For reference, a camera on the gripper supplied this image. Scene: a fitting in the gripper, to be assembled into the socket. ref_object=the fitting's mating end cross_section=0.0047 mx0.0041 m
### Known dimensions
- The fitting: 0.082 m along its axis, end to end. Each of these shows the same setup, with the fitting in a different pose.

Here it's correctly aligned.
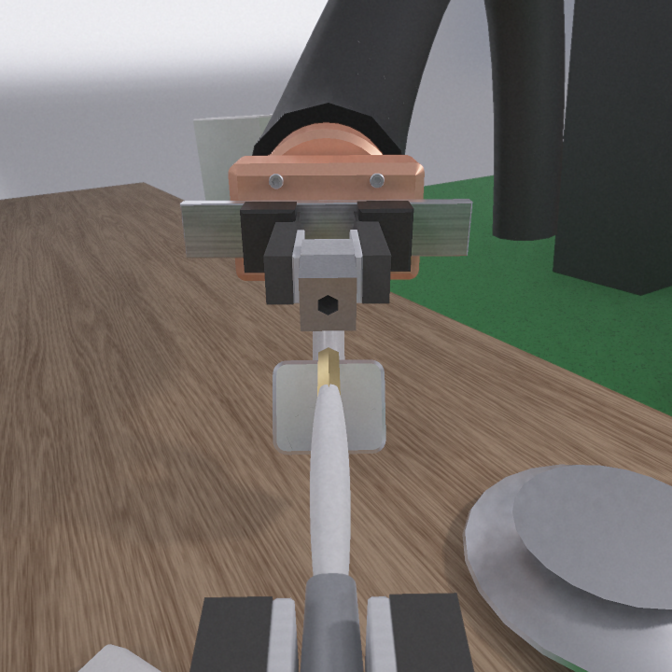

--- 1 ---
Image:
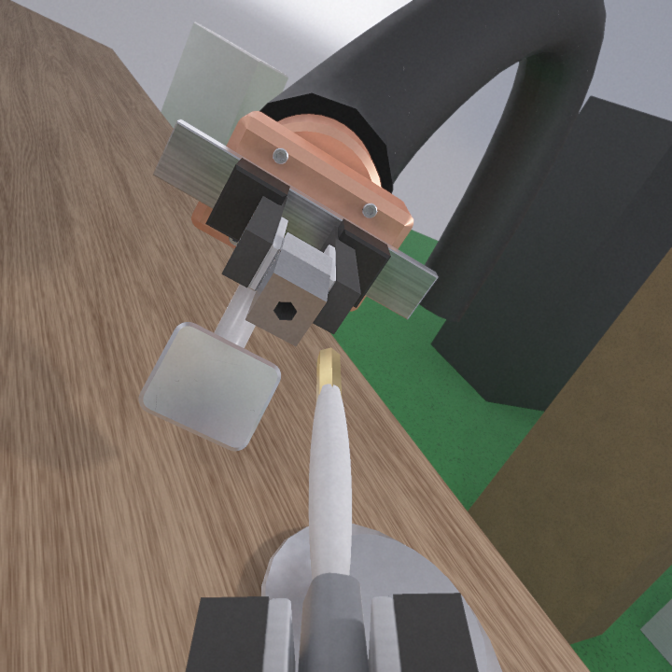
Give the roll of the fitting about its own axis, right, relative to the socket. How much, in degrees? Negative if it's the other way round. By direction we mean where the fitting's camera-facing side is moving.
-16
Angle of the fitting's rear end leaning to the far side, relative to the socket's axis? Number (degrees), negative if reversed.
-1
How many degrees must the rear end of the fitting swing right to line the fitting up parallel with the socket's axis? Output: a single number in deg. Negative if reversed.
-4
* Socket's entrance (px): [285, 311]

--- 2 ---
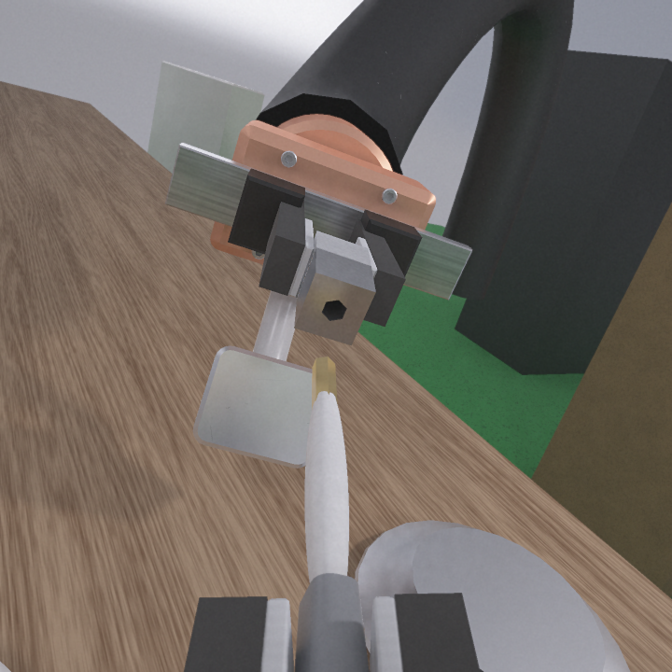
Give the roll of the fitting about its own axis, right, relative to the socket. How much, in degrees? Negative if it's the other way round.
0
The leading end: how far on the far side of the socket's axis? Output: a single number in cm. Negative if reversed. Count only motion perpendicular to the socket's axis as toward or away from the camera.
0.65
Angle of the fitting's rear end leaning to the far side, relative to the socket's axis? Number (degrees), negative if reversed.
-2
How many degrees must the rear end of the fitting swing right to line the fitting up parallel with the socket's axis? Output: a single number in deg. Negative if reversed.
-1
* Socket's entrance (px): [334, 310]

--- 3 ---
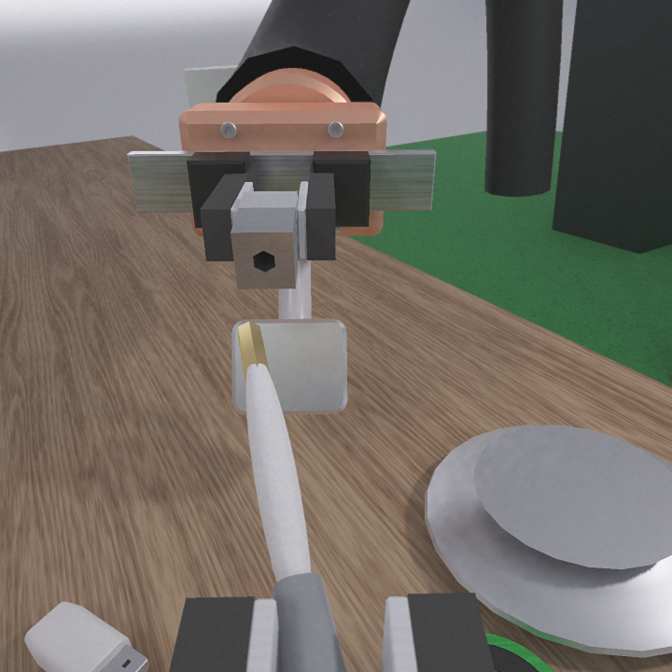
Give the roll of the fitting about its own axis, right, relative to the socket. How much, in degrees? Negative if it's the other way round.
6
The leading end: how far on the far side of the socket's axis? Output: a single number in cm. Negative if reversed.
0.27
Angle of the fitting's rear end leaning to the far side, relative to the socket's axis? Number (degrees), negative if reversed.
0
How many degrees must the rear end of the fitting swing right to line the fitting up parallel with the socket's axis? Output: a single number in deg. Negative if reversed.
-13
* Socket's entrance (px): [264, 261]

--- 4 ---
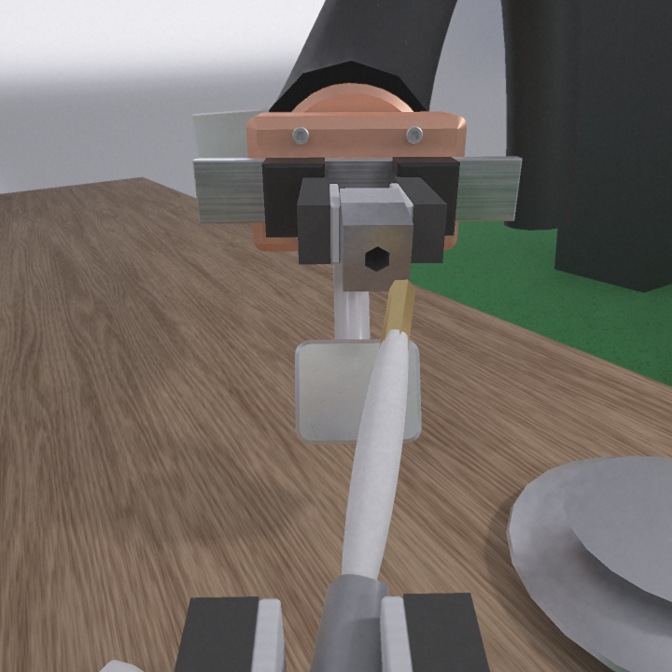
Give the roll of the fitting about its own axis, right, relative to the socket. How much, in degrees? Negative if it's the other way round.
20
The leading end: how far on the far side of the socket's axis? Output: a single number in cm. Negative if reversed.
0.17
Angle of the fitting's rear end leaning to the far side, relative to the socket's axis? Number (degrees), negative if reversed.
14
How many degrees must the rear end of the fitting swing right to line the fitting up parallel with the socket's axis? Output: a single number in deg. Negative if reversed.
16
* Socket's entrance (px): [377, 259]
